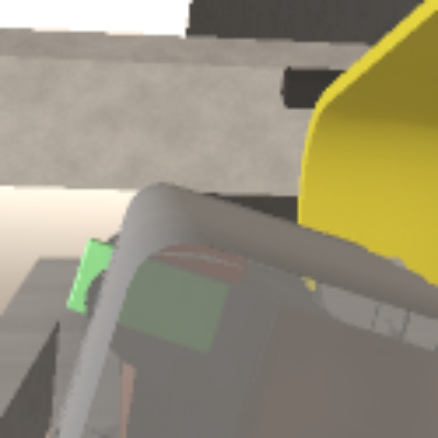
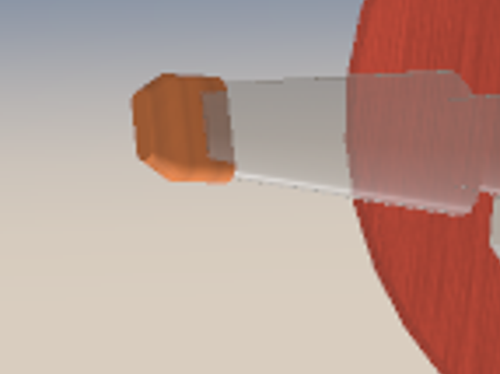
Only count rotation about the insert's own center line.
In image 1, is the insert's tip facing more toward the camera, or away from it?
Away
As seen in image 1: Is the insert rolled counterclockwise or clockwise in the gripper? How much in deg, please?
18 deg clockwise
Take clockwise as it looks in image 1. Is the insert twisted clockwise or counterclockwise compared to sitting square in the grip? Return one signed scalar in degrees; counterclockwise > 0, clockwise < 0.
-18
